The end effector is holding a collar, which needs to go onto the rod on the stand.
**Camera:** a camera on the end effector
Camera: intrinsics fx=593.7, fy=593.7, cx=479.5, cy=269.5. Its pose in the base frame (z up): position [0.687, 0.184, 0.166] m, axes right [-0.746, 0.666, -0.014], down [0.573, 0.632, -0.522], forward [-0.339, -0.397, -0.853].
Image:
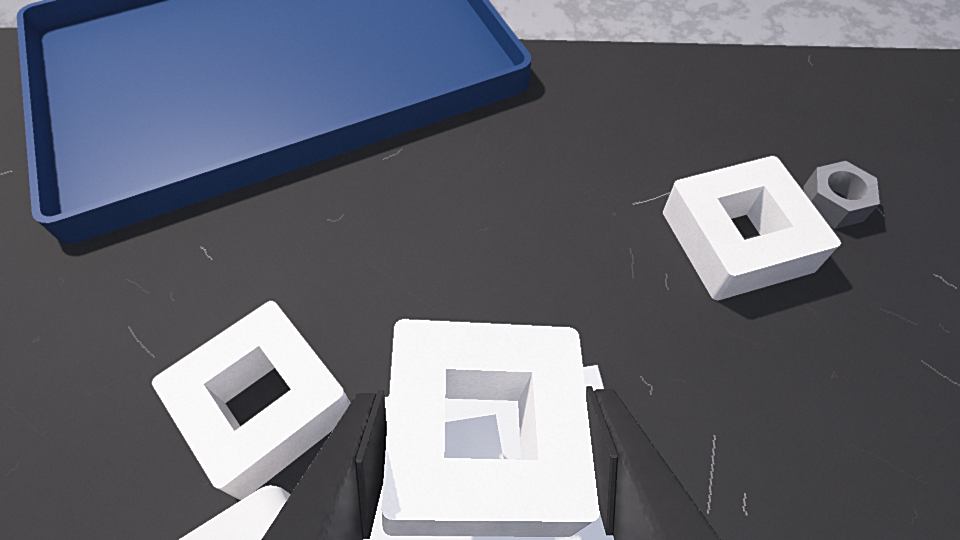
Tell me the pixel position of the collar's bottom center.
(479, 438)
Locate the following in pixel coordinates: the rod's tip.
(471, 447)
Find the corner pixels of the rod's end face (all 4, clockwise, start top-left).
(438, 422), (495, 414), (505, 472), (445, 482)
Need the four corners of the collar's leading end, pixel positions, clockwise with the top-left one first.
(394, 352), (559, 359), (577, 537), (381, 536)
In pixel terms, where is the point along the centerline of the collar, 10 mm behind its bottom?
(486, 422)
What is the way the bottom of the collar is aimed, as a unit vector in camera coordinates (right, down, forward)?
[-0.13, 0.55, 0.83]
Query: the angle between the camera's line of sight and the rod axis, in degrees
15
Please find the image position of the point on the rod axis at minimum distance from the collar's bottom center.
(470, 440)
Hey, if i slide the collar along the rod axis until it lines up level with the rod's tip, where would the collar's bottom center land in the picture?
(479, 445)
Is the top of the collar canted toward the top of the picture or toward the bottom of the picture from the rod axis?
Up
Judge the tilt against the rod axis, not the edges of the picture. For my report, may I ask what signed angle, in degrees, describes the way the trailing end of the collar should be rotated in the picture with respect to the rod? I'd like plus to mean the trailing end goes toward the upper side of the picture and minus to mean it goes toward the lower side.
-2°
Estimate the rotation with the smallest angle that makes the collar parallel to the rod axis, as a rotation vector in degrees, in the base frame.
[4, 8, 0]
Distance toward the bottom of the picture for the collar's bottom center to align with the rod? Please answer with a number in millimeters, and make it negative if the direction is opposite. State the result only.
0
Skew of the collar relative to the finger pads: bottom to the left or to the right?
Left
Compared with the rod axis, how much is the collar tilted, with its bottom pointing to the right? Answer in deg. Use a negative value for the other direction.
-8
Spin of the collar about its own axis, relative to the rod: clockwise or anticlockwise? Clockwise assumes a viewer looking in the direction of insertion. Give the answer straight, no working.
Clockwise
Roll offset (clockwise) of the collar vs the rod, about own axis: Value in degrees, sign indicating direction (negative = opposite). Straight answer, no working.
8
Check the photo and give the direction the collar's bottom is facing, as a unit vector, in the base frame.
[0.13, -0.07, -0.99]
